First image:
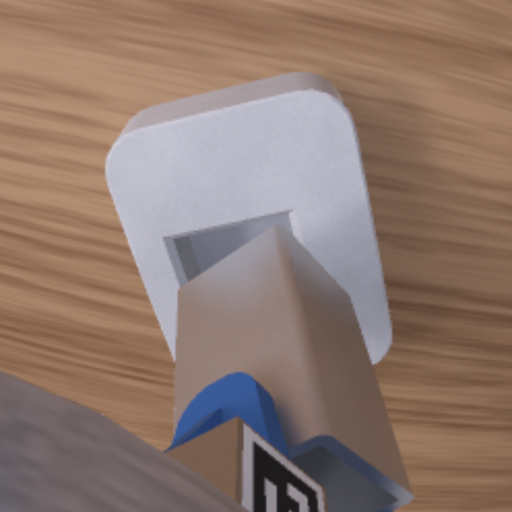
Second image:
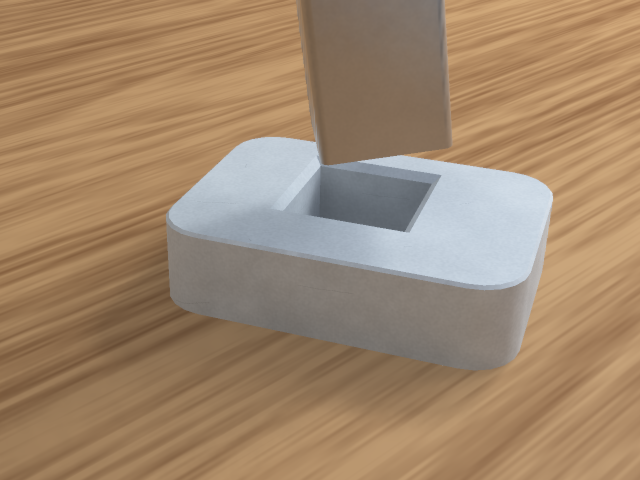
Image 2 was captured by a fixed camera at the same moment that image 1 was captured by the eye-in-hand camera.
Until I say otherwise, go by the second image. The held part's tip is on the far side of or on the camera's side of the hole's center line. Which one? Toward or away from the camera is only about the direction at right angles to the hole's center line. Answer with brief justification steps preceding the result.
The second image: leading end at (378, 131), hole at (359, 191)
The first image: leading end at (265, 297), hole at (244, 280)
Let g be the gap along the axis, d the offset away from the second image's camera, and s the offset to the right in the second image
s ≈ 3.9 mm
In the second image it looks 14.2 mm out along the axis: 0.9 g + 0.43 d = 14.2
In the first image it looks 5.0 mm across the axis (right is positive): -0.86 d - 0.51 s = 5.0
Solving: g = 19.7 mm, d = -8.1 mm
=> camera's side
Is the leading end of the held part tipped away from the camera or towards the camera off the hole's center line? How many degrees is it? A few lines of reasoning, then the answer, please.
Leading end at (378, 131)
30 mm back along its center line: (366, 6)
If it were straight, that would be at (385, 5)
The difference has a component of 0.6 px towards the camera
At about 1.2 px/mm, that's 0.6 / 1.2 = 0.5 mm
Its rear end leans asin(0.5 / 30) = 1° that way, so its leading end points away from the camera
=> away, 1°
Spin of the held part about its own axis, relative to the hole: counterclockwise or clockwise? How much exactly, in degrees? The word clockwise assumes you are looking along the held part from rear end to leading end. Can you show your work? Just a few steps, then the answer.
Across its leading end, its midline runs from (315, 140) to (441, 122)
Matched to the hole, that would run from (318, 130) to (440, 133)
So it's rolled about 24° counterclockwise
=> counterclockwise, 24°
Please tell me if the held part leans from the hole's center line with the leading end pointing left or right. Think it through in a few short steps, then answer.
Leading end at (378, 131)
30 mm back along its center line: (366, 6)
If it were straight, that would be at (385, 5)
The difference has a component of 18.4 px left
At about 4.52 px/mm, that's 18.4 / 4.52 = 4.1 mm
Its rear end leans asin(4.1 / 30) = 8° that way, so its leading end points right
=> right
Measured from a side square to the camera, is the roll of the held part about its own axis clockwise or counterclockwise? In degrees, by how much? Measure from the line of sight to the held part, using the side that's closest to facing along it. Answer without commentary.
counterclockwise, 6°
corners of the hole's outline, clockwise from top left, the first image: (171, 242), (288, 217), (312, 314), (204, 335)
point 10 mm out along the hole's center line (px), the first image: (243, 300)
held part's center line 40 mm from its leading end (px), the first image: (286, 434)
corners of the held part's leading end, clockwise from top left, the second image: (310, 117), (429, 100), (454, 147), (321, 166)
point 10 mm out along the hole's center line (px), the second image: (361, 154)
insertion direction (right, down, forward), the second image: [-0.02, 0.88, 0.47]
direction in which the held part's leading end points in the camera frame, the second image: [0.11, 0.87, 0.48]
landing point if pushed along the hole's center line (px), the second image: (374, 206)
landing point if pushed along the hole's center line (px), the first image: (264, 256)
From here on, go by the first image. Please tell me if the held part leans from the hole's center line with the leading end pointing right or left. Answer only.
left
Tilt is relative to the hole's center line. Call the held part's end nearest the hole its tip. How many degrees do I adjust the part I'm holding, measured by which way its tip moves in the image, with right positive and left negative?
5°
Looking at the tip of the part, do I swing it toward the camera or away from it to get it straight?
Away
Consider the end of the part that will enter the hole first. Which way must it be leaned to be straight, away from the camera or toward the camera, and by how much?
Away from the camera, 6°
